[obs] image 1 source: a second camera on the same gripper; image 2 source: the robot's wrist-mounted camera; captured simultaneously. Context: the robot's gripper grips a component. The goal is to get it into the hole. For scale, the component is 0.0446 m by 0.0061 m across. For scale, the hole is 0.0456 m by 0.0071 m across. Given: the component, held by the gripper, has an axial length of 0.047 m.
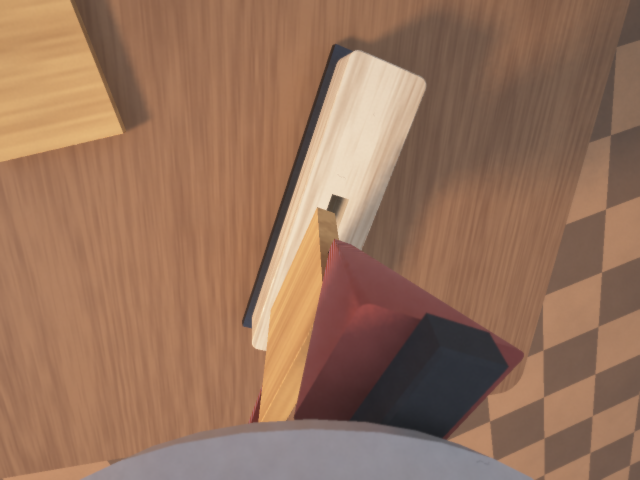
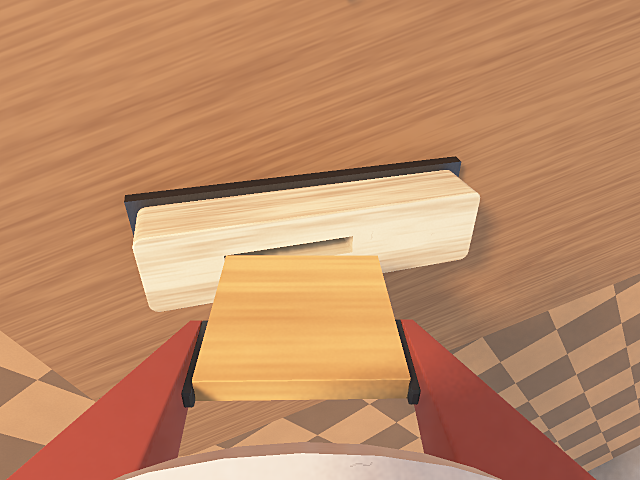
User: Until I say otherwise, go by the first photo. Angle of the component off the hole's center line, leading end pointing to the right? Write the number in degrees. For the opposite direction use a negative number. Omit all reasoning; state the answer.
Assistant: 10
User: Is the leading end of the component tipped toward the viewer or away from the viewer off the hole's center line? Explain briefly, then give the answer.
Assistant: Leading end at (300, 264)
30 mm back along its center line: (299, 326)
If it were straight, that would be at (312, 307)
The difference has a component of 14.6 px away from the viewer
At about 3.21 px/mm, that's 14.6 / 3.21 = 4.5 mm
Its rear end leans asin(4.5 / 30) = 9° that way, so its leading end points toward the viewer
Answer: toward
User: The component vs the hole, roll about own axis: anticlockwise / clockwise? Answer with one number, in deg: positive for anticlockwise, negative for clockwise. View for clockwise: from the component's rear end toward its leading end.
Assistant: -2
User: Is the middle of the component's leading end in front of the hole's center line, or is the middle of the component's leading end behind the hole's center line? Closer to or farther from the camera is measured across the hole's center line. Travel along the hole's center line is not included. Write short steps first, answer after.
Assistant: The first photo: leading end at (300, 264), hole at (320, 250)
The second photo: leading end at (302, 263), hole at (290, 254)
Let g be the gap along the axis, d the offset away from the first photo's camera, and s the offset to the right in the first photo
s ≈ -8.9 mm
In the first photo it looks 1.5 mm out along the axis: 0.38 g + 0.92 d + 0.07 s = 1.5
In the second photo it looks 3.9 mm out along the axis: 0.59 g + 0.33 d + 0.73 s = 3.9
Solving: g = 21.2 mm, d = -6.5 mm
Answer: in front
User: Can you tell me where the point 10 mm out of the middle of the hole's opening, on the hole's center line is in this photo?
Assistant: (325, 259)
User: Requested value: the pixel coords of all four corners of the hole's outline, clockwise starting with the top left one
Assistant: (332, 193), (349, 199), (310, 302), (294, 298)
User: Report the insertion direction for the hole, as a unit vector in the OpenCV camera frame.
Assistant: [-0.16, -0.32, 0.93]
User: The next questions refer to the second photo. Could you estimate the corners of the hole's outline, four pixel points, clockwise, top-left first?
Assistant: (223, 255), (352, 236), (352, 252), (226, 272)
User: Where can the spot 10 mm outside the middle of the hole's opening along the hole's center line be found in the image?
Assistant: (297, 270)
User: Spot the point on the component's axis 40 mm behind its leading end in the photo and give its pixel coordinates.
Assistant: (302, 364)
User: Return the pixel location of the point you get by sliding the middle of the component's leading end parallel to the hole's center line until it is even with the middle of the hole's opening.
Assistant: (287, 227)
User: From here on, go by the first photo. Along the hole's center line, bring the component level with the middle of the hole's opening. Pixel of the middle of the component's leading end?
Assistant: (294, 244)
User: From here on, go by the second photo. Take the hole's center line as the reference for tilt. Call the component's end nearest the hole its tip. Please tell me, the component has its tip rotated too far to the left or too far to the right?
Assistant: Too far to the right.
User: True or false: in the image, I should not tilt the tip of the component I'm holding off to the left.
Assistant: False
